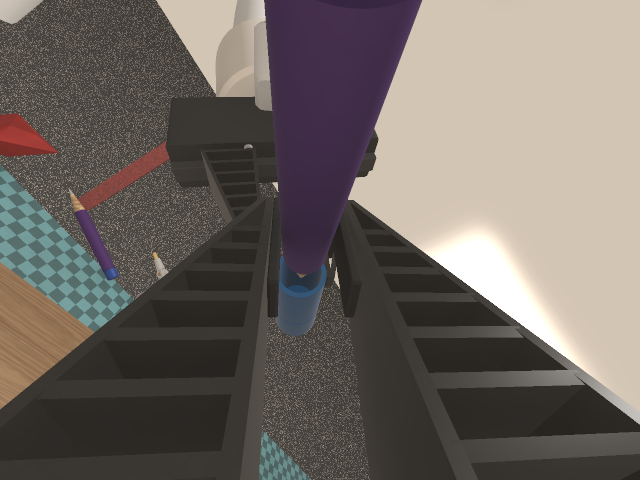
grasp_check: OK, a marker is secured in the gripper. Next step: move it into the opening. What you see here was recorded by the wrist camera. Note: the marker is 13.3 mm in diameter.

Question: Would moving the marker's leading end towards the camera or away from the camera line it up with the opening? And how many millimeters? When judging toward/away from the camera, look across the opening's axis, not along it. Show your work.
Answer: Leading end at [301, 276], opening at [300, 272]
Gap along the axis ≈ 6.4 mm
Pushed straight in, it lands at [300, 283]
Its miss has a component of 10.2 px towards the camera
Scale that way ≈ 2.14 px/mm
Offset = 10.2 / 2.14 = 4.8 mm
Answer: 4.8 mm away

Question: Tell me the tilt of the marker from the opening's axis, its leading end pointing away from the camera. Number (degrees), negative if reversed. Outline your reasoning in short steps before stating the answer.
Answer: Leading end at [301, 276]
50 mm back along its center line: [307, 231]
If it were straight, that would be at [312, 193]
The difference has a component of 35.1 px towards the camera
At about 3.01 px/mm, that's 35.1 / 3.01 = 11.7 mm
Its back end leans asin(11.7 / 50) = 14° that way, so its leading end points away from the camera
Answer: +14

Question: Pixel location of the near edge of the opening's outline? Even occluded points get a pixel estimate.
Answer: [298, 292]

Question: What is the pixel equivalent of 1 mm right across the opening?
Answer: 2.3
